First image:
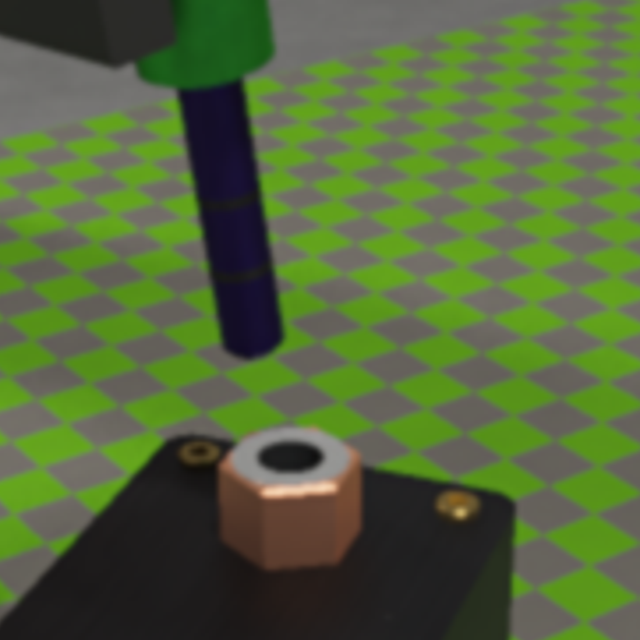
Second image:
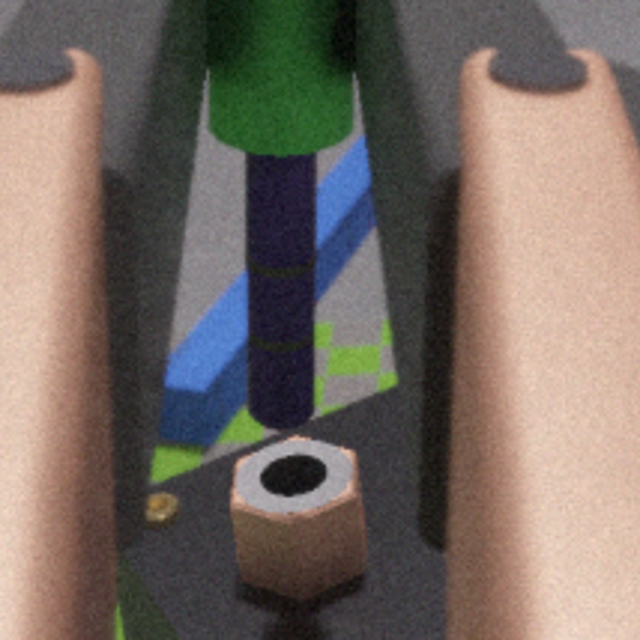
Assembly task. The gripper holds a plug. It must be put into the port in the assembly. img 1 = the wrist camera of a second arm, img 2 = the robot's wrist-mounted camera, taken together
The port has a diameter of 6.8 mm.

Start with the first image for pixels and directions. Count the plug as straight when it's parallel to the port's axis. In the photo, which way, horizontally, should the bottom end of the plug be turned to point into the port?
Left

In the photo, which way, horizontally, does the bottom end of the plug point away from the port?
Right

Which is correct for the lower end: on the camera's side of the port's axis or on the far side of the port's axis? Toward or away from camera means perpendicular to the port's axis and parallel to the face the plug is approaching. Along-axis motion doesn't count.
Far side

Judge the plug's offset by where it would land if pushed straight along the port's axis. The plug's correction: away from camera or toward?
Toward the camera.

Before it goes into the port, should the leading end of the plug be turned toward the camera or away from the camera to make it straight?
toward

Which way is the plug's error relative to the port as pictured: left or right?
Left
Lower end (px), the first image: (254, 348)
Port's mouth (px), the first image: (290, 457)
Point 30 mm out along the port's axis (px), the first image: (287, 172)
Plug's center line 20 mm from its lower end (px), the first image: (223, 161)
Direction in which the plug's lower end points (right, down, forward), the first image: [0.14, 0.85, 0.50]
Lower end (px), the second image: (281, 416)
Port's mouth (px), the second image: (293, 475)
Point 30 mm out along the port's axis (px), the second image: (255, 197)
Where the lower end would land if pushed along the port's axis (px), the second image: (293, 508)
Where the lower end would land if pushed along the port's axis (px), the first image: (256, 438)

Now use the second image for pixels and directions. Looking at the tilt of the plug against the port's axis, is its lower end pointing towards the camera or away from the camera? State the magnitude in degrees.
3.7° away

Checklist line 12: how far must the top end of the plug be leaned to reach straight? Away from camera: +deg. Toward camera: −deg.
3.7°
